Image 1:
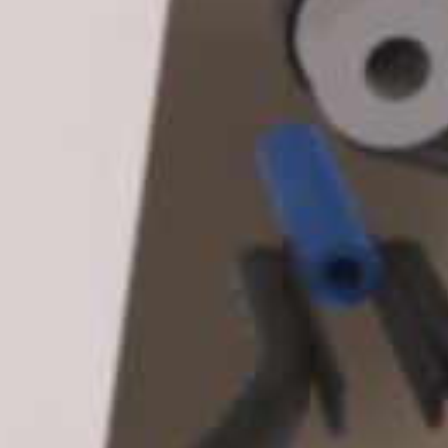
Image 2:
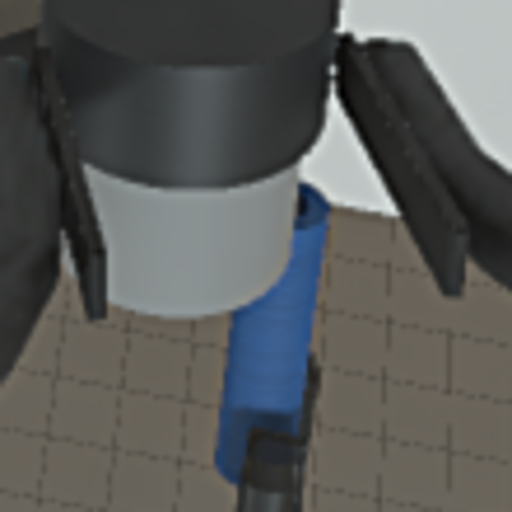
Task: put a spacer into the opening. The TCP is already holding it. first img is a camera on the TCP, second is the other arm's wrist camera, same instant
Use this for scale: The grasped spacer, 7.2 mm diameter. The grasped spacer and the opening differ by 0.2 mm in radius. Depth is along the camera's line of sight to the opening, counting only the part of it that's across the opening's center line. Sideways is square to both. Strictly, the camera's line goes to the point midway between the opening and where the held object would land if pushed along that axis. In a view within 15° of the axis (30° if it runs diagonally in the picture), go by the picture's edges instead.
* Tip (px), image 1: [290, 153]
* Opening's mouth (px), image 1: [397, 68]
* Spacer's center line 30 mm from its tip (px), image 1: [341, 272]
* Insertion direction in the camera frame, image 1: [-0.08, -0.49, 0.87]
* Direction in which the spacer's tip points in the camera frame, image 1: [-0.09, -0.48, 0.87]
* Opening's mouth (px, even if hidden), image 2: [171, 237]
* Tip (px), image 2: [286, 203]
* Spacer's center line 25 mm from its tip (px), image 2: [258, 419]
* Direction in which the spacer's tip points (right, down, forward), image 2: [0.01, -0.81, -0.59]
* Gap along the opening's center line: 4.6 mm
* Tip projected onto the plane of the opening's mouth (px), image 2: [292, 159]
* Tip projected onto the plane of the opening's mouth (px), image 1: [284, 137]

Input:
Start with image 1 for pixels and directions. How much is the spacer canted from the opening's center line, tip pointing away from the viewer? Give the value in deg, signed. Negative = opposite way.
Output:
0

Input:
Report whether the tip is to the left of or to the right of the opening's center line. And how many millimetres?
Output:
Left, 14.6 mm

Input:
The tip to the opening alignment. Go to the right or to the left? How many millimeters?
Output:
Right, 14.6 mm

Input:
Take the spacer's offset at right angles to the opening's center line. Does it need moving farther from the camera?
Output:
No.

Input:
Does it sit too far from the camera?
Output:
Yes.

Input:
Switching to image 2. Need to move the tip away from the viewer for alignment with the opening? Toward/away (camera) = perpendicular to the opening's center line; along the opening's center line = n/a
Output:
No
